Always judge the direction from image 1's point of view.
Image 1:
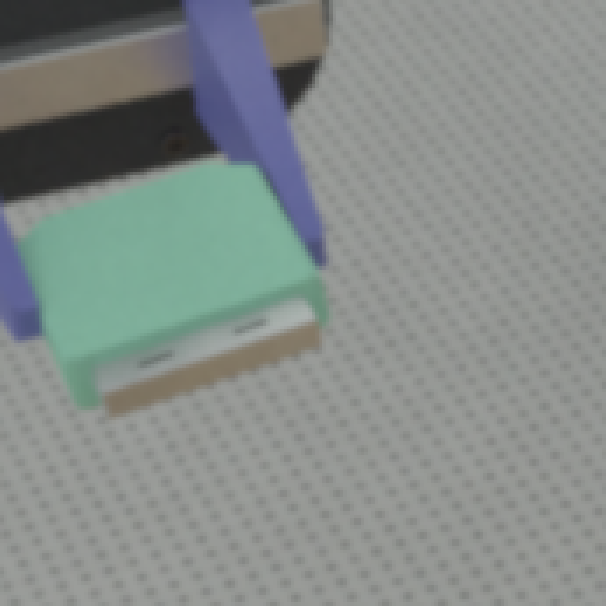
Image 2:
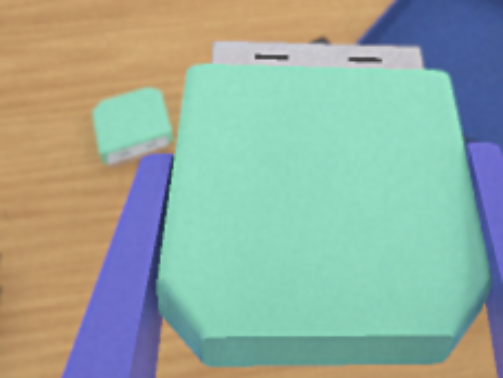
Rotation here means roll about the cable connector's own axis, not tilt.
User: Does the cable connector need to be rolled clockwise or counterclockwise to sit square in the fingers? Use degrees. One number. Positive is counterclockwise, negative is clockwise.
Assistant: -6
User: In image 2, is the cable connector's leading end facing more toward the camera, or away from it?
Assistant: away
